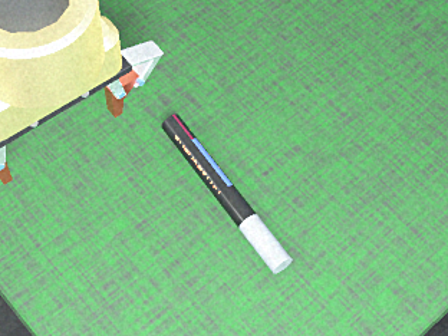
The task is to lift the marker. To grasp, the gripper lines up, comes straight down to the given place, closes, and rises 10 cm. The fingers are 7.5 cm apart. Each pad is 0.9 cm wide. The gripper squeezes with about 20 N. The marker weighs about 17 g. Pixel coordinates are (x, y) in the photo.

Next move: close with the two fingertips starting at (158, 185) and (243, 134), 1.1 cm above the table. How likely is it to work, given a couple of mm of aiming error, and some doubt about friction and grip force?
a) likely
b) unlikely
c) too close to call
c
